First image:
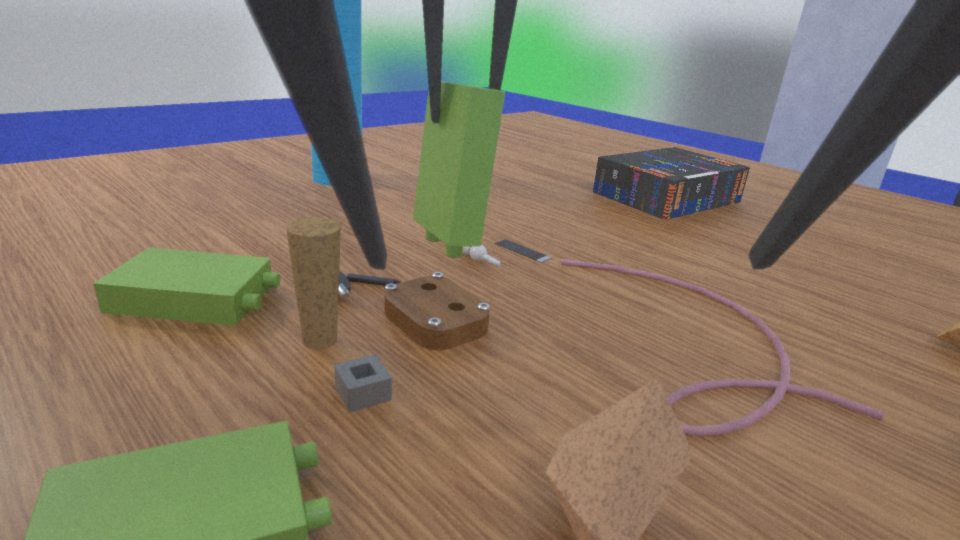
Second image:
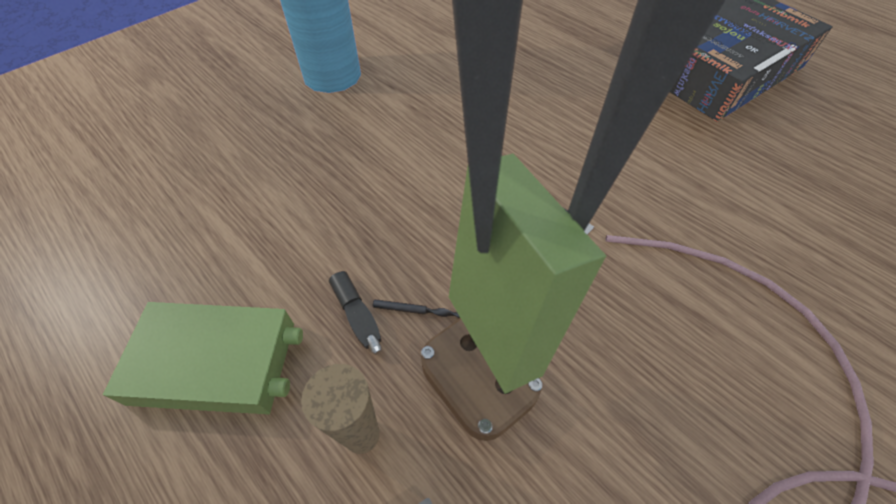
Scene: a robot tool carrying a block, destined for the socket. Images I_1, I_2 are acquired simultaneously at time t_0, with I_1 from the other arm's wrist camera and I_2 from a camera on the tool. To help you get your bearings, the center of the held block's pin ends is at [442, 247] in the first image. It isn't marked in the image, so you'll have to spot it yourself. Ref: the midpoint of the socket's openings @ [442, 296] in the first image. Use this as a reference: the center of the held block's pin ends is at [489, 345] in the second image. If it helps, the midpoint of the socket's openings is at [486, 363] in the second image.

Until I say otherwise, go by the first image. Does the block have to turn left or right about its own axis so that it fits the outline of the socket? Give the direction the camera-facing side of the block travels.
Right

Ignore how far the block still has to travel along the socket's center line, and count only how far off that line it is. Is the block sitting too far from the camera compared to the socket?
No

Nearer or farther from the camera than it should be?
nearer

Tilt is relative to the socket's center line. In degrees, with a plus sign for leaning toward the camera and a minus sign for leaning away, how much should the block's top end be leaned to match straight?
+6.9°

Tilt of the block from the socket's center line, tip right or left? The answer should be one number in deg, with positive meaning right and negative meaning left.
-5.1

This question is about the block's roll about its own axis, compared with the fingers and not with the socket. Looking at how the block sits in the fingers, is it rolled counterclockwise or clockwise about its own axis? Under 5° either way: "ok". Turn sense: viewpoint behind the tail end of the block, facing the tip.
Counterclockwise

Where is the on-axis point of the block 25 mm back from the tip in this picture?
[449, 196]

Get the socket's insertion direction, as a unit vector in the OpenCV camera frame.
[-0.07, 0.91, 0.42]

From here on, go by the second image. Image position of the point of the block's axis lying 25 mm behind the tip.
[500, 309]

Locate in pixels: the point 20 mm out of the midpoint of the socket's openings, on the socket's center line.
[489, 345]

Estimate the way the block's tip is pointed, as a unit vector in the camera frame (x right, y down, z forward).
[-0.08, 0.66, 0.75]

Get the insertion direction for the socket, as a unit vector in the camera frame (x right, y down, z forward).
[0.00, 0.56, 0.83]

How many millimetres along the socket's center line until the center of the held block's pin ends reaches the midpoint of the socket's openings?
28.2 mm

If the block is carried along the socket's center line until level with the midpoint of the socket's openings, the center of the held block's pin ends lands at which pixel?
[484, 369]

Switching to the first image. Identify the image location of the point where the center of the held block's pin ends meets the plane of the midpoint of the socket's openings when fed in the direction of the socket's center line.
[440, 299]

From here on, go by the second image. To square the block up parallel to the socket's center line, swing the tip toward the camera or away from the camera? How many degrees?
8.0° away
